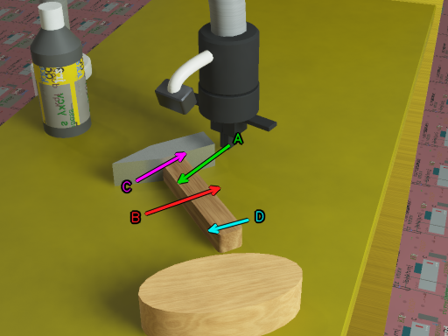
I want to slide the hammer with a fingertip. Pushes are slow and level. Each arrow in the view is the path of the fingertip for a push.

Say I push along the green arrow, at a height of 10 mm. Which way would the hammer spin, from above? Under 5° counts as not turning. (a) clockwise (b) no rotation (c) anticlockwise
a
